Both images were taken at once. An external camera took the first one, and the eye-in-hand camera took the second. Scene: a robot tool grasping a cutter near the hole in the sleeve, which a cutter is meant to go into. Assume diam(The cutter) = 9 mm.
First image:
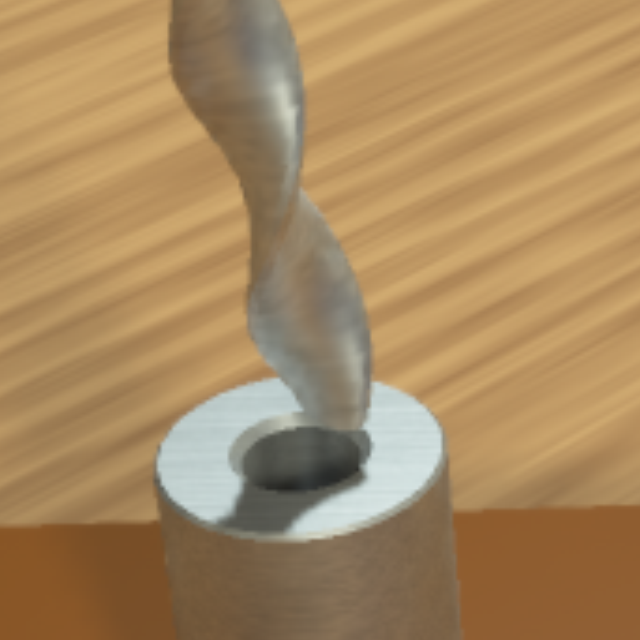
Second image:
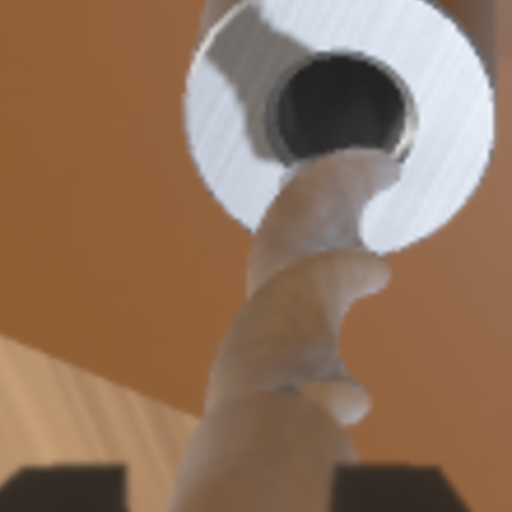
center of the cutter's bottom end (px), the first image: [330, 402]
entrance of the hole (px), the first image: [300, 451]
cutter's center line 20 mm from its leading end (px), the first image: [270, 188]
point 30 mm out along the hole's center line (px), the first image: [262, 101]
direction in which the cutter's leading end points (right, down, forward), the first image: [0.15, 0.76, 0.64]
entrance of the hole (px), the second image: [340, 120]
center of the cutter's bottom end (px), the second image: [340, 177]
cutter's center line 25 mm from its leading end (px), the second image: [314, 289]
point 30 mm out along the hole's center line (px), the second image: [321, 318]
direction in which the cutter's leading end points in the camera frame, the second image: [0.03, -0.25, 0.97]
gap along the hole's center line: 3 mm
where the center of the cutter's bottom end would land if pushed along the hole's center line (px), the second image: [342, 157]
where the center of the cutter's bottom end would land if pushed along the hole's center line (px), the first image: [334, 440]
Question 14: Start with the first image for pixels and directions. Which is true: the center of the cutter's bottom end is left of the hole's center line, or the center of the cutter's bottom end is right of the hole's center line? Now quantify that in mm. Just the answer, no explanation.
3 mm right
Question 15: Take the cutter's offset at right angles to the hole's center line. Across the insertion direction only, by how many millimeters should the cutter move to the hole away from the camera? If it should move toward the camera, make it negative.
-1 mm
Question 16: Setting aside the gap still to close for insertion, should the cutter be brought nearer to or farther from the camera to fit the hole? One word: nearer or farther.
nearer
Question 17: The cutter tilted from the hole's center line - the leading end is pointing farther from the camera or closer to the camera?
farther
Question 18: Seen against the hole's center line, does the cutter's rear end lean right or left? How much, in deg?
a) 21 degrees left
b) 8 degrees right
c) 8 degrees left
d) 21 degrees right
c
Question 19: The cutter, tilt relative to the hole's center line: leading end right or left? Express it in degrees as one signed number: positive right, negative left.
8
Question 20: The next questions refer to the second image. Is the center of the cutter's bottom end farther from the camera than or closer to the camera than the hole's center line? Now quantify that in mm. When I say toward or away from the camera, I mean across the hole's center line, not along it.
3 mm farther
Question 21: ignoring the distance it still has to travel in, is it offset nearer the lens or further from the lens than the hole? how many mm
further from the lens, 3 mm
